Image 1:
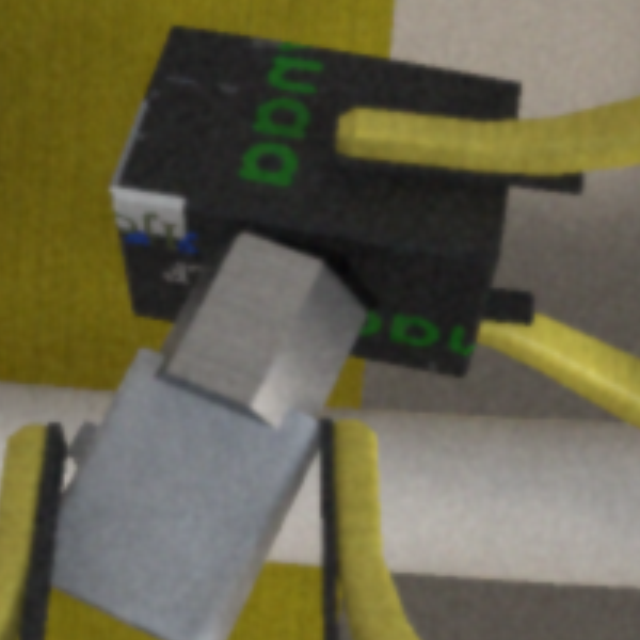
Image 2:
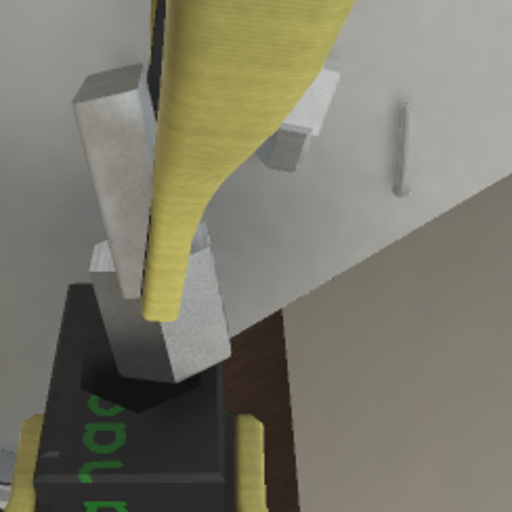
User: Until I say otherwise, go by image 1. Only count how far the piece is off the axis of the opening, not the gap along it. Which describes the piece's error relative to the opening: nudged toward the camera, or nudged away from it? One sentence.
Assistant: It's nudged toward the camera.
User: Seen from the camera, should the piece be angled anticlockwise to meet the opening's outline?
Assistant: No
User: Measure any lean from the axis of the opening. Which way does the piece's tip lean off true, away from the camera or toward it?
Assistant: Toward
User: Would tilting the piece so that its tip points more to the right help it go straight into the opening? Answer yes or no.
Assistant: no
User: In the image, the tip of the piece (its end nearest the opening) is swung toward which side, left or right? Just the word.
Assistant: right
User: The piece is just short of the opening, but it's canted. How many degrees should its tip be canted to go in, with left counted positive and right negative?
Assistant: +12°
